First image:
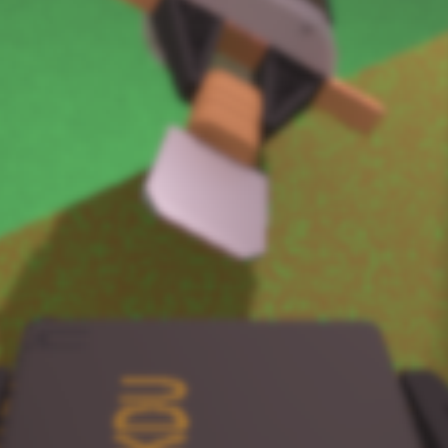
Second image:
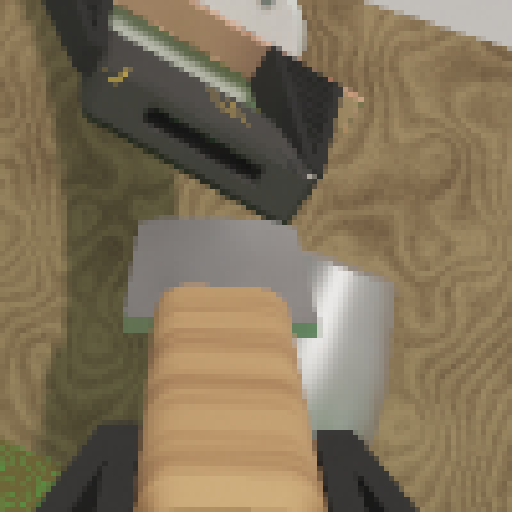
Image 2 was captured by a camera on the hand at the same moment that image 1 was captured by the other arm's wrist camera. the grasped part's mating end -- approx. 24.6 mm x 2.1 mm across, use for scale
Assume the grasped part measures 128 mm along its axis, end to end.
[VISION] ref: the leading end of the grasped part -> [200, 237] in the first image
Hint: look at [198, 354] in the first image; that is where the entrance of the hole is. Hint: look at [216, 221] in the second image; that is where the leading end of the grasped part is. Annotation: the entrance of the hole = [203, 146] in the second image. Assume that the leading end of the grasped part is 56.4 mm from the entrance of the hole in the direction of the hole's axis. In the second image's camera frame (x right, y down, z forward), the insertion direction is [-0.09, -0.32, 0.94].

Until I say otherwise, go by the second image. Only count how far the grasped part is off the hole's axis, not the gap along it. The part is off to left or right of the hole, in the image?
Left
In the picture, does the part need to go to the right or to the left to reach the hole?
It needs to go to the right.
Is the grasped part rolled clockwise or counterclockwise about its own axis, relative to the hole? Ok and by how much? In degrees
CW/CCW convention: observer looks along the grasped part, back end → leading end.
28 deg counterclockwise
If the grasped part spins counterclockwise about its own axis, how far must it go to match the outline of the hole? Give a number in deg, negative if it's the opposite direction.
-28
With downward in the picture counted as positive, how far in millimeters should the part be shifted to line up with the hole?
-1.6 mm
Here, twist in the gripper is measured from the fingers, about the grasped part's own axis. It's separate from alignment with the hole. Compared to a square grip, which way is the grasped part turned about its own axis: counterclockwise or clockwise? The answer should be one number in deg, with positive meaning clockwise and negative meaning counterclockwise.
0
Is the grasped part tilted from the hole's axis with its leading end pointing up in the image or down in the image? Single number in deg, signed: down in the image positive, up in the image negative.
1
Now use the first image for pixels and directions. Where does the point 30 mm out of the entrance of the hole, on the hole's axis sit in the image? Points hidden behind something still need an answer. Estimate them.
[194, 275]
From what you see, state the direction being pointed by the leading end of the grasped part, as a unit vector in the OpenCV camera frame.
[-0.08, 0.37, -0.92]
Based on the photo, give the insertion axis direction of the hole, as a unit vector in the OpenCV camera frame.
[0.00, 0.40, -0.91]
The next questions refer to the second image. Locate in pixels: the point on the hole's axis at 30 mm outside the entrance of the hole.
[218, 177]
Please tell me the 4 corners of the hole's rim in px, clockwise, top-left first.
[151, 107], [263, 171], [255, 184], [143, 121]
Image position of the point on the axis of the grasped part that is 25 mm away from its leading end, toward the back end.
[218, 258]
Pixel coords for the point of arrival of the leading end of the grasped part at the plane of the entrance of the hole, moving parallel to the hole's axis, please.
[189, 154]
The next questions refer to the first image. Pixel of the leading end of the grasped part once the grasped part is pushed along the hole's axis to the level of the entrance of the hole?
[209, 373]
